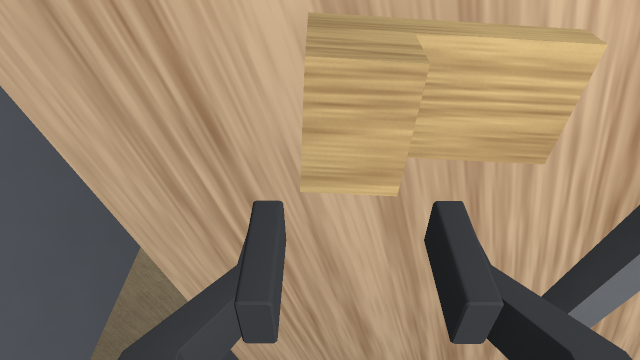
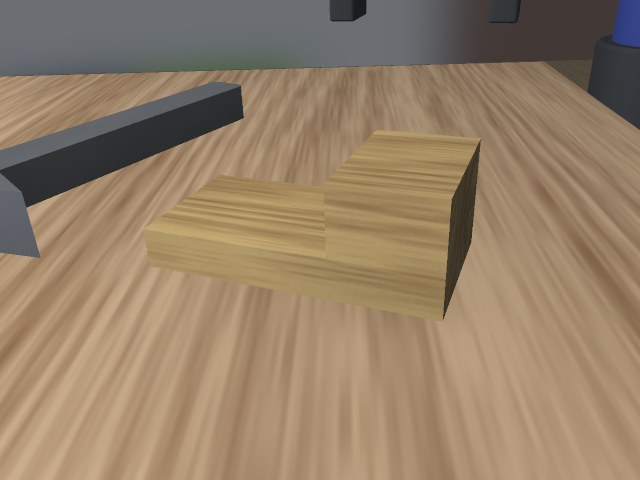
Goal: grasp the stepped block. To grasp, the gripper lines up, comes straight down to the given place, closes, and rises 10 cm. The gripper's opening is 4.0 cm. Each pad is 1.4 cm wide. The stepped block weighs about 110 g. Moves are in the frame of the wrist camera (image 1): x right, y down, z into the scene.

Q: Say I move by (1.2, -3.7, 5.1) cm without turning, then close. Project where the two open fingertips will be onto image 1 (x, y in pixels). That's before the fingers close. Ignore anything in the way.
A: (326, 117) and (424, 117)

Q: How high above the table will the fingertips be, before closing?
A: 2.9 cm

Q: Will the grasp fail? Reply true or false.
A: true

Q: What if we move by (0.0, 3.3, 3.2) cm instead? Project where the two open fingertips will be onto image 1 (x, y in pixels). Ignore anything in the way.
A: (292, 303) and (403, 304)

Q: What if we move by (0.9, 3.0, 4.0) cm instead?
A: (318, 289) and (424, 289)

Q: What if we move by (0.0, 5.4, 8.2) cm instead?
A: (299, 313) and (382, 313)

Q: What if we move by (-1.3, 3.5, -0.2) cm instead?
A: (238, 348) and (384, 348)
